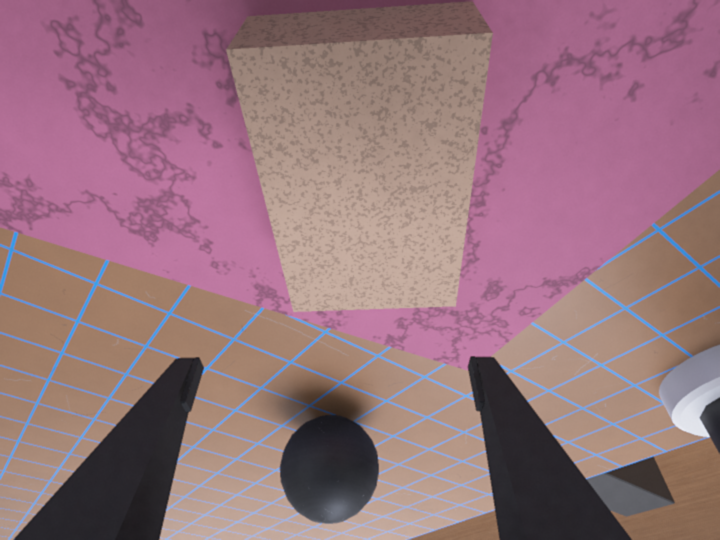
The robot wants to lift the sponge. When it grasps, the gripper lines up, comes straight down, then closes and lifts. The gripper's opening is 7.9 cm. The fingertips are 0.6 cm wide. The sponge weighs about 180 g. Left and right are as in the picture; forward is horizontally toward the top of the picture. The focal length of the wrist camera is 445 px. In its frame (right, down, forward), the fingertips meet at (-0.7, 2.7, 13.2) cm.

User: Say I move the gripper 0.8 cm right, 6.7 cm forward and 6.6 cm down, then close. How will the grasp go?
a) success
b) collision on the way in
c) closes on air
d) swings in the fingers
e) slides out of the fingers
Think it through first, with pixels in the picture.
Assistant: Open fingertips: (230, 46) and (496, 41)
Their height above the table: 1.4 cm
Way in: clear.
The fingers overlap it by 1.7 cm from their tips.
Width at the pads: 6.9 cm
Once gripped, the pads press on it head-on.
Weight: about 180 g
Center of mass: (367, 183), 4.8 cm horizontally from the middle of where it's gripped
The pads can hold that.
Answer: a

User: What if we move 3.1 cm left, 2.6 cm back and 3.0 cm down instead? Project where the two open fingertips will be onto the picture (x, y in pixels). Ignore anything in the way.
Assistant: (159, 334) and (363, 333)

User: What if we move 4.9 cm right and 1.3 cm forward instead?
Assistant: (366, 335) and (655, 333)
